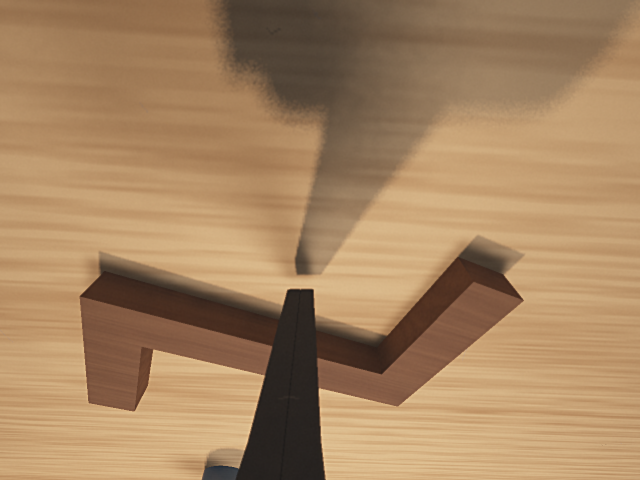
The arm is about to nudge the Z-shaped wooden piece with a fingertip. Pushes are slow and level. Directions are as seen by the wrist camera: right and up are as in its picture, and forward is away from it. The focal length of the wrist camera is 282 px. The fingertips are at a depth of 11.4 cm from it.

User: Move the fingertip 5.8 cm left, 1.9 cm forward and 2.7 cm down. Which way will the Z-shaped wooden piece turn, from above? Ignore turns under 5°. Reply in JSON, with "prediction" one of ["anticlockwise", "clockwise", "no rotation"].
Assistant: {"prediction": "anticlockwise"}

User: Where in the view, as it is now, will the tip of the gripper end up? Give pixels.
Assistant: (180, 343)

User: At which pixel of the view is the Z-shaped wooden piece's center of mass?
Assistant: (269, 347)

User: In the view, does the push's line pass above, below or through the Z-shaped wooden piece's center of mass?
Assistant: Above it
